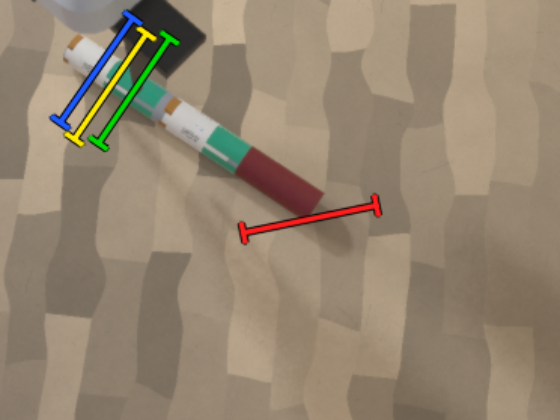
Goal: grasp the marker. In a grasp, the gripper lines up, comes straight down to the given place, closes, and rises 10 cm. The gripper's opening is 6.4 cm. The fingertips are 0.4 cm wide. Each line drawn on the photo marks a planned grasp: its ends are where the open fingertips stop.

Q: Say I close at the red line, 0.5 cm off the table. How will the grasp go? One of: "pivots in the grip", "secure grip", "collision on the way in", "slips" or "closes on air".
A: slips
